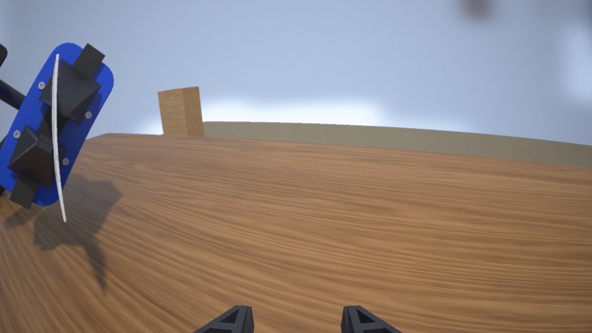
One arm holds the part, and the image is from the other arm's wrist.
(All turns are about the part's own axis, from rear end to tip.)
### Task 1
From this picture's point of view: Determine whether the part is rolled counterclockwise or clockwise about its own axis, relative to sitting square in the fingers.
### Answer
Counterclockwise
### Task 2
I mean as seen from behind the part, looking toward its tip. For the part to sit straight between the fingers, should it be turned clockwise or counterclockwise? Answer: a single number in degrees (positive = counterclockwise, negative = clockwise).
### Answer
31
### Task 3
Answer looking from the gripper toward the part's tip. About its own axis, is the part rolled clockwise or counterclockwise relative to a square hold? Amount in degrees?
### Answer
Clockwise, 31°
